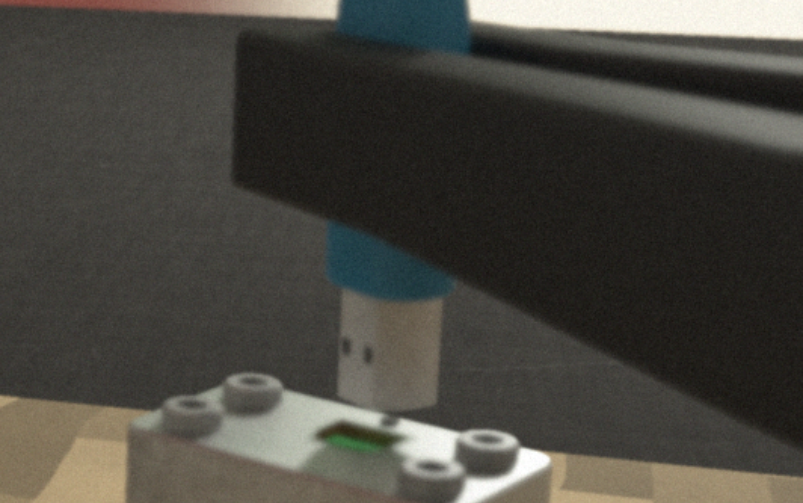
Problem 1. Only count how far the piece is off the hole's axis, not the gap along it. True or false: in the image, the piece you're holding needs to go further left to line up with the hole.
True

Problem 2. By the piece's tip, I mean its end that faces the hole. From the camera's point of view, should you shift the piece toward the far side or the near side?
The near side
